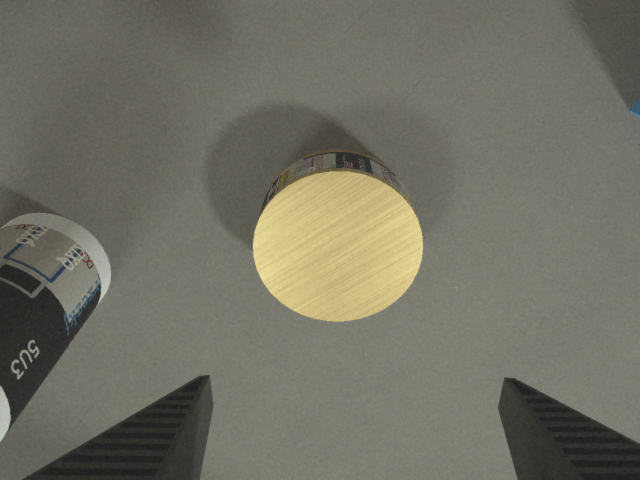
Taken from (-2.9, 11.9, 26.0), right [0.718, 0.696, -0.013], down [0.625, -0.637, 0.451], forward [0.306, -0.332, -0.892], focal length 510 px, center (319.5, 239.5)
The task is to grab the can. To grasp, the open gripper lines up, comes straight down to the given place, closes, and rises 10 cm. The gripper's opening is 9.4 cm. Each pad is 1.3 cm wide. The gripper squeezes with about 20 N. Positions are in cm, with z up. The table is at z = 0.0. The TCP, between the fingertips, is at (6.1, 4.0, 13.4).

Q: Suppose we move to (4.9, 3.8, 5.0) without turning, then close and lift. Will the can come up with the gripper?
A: No
